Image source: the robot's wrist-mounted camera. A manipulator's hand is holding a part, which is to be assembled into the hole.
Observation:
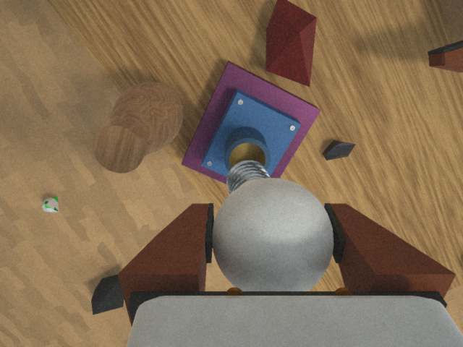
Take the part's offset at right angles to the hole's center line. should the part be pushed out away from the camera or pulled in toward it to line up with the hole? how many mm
pushed out away from the camera, 5 mm

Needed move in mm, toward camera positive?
-5 mm

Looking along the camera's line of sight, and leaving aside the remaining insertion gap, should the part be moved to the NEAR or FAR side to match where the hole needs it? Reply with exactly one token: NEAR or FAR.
FAR

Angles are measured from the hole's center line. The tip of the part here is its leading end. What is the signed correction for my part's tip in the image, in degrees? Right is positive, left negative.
8°

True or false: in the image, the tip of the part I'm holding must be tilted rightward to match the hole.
True

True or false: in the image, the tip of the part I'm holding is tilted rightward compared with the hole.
False

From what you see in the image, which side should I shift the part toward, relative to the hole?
The right

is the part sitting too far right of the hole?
no

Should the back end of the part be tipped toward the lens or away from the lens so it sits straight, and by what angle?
Toward the lens, 4°

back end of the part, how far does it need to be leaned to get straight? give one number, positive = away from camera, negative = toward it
-4°

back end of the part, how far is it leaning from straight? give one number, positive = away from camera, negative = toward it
+4°
